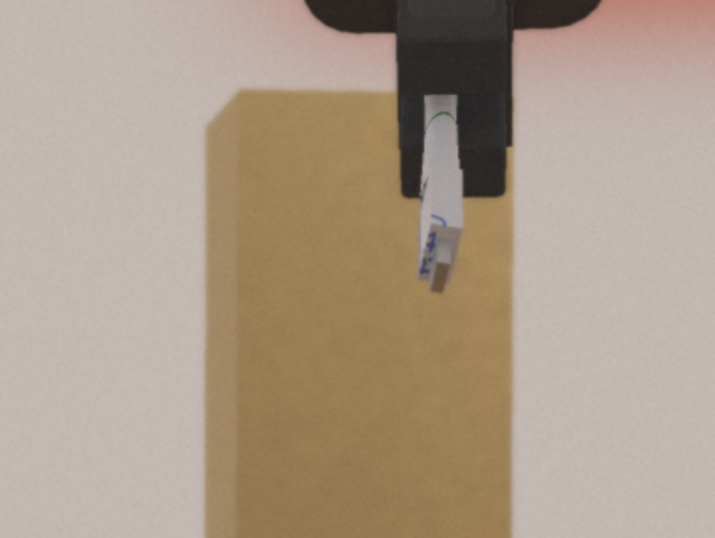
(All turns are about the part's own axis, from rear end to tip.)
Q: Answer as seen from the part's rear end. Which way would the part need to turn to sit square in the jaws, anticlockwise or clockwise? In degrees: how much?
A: Clockwise, 12 deg
